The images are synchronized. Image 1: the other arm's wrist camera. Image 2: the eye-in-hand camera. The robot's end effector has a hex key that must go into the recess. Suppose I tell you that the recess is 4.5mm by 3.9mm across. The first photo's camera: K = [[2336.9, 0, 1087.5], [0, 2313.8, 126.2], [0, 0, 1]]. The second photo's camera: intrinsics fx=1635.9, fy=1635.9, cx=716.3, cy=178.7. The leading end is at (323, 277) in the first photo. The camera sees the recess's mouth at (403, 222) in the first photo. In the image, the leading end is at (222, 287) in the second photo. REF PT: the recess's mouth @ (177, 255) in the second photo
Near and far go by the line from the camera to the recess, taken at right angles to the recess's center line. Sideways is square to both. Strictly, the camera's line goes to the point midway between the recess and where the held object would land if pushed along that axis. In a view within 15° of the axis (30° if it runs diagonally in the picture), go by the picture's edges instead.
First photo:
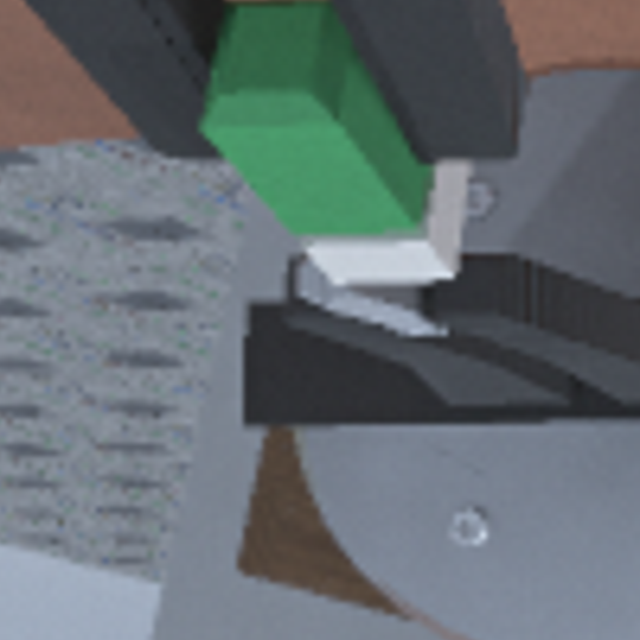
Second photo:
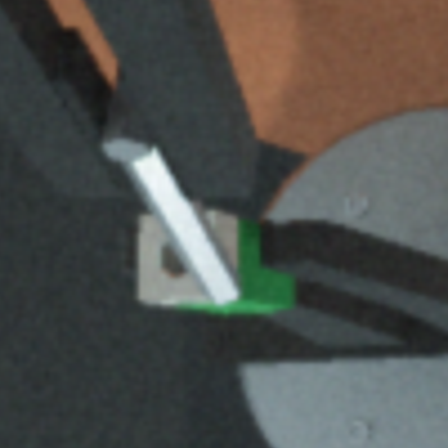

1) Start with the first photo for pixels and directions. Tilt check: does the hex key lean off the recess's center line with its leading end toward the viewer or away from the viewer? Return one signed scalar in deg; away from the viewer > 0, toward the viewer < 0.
-21
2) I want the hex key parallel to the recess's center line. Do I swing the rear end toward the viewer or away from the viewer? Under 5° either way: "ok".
toward
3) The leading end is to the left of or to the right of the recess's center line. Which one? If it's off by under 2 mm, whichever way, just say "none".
left
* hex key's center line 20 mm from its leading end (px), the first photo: (387, 298)
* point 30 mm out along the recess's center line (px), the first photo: (525, 384)
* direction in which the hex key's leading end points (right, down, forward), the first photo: [0.08, -0.15, -0.99]
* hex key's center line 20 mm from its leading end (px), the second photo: (171, 199)
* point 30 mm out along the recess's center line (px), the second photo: (29, 224)
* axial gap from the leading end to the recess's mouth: 1 mm
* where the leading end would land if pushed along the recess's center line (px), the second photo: (225, 288)
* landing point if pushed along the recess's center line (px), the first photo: (320, 273)
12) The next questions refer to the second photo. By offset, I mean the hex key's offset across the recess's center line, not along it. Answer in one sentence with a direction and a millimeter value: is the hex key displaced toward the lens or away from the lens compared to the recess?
It is displaced 6 mm toward the lens.
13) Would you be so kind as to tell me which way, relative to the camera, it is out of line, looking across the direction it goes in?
Toward the camera
